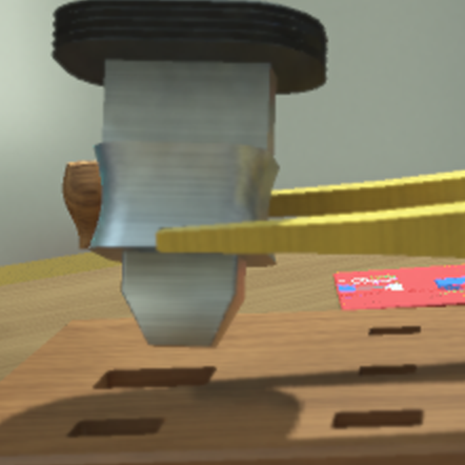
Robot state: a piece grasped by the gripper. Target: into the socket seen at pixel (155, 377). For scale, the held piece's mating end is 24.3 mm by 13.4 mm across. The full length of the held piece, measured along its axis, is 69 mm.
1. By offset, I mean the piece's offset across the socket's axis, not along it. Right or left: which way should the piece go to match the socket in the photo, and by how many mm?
Left, 6 mm
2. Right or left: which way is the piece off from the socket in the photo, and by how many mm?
Right, 6 mm
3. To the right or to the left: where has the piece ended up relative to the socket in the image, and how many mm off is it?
To the right, 6 mm
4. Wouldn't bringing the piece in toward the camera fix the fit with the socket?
No
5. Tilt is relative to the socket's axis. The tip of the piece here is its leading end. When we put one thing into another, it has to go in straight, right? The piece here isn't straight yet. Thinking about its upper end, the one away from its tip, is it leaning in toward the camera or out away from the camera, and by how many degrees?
Out away from the camera, 18 degrees.
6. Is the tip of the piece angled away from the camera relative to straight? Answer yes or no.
no
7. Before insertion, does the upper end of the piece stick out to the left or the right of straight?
right
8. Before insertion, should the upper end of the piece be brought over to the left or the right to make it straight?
left
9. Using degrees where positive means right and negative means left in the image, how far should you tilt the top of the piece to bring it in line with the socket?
-8°
